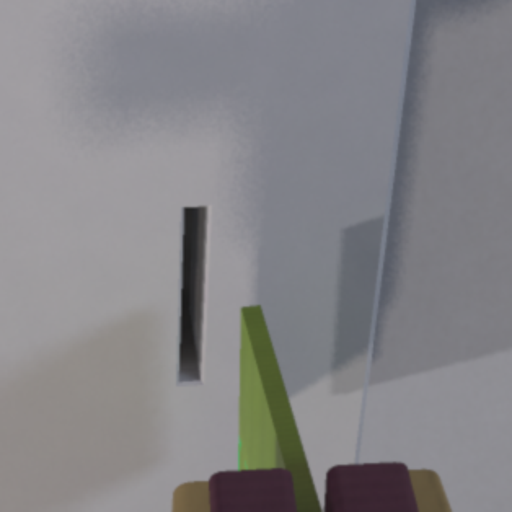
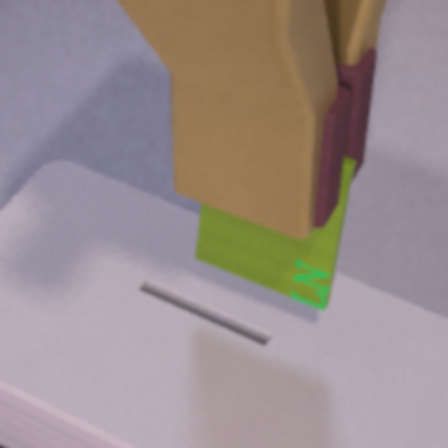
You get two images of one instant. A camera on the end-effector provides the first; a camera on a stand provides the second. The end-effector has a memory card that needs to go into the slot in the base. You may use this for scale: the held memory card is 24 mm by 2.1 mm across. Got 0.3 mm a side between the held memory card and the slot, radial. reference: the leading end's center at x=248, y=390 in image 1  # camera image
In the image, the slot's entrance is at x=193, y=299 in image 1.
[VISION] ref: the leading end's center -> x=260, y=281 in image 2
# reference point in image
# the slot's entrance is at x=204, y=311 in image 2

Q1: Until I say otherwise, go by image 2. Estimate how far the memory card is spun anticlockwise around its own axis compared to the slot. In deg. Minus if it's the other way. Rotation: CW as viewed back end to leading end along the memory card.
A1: +2
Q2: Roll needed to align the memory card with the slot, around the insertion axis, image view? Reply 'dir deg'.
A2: cw 2
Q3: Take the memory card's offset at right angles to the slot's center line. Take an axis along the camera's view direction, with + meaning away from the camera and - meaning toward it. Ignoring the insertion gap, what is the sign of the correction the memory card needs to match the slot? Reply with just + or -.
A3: -
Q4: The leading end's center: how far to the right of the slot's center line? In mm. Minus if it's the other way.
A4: +9.0
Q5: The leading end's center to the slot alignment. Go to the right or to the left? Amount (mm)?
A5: left, 9.0 mm
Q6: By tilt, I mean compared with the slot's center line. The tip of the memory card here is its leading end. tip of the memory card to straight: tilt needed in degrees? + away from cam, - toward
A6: +2°
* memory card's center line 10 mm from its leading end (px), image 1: x=266, y=461
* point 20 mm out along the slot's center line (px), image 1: x=216, y=436
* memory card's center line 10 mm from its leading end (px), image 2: x=267, y=238
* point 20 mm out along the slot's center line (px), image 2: x=211, y=229
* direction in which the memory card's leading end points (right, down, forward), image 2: [0.01, 0.77, 0.64]
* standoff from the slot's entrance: 6.7 mm
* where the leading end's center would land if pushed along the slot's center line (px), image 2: x=257, y=308
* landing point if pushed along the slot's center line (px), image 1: x=239, y=348
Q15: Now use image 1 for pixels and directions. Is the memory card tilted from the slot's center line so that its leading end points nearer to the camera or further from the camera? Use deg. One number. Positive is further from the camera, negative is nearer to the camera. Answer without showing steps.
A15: -1
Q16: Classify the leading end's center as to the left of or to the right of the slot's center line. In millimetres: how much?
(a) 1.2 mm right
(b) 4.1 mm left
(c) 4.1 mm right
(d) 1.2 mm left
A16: c
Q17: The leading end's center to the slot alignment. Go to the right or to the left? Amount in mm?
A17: left, 4.1 mm
